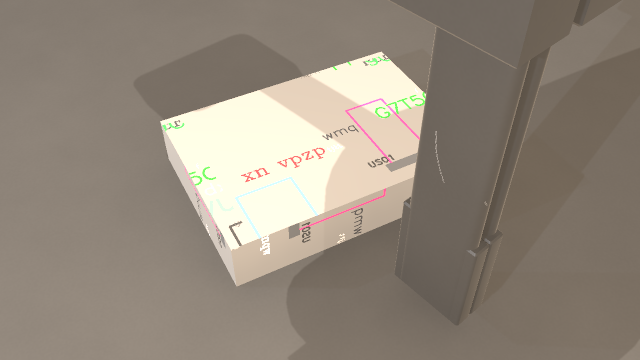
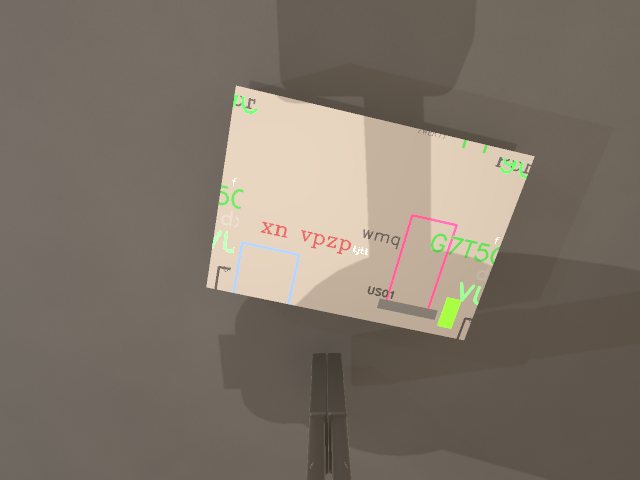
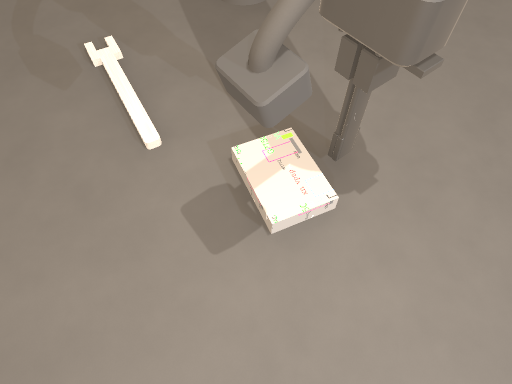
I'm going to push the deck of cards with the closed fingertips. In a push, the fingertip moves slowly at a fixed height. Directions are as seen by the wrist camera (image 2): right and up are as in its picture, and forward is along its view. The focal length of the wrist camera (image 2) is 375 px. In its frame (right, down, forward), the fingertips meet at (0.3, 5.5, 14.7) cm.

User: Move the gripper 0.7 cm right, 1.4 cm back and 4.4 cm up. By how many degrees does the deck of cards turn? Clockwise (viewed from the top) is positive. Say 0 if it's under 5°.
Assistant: 0

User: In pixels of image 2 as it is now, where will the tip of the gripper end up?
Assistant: (347, 269)
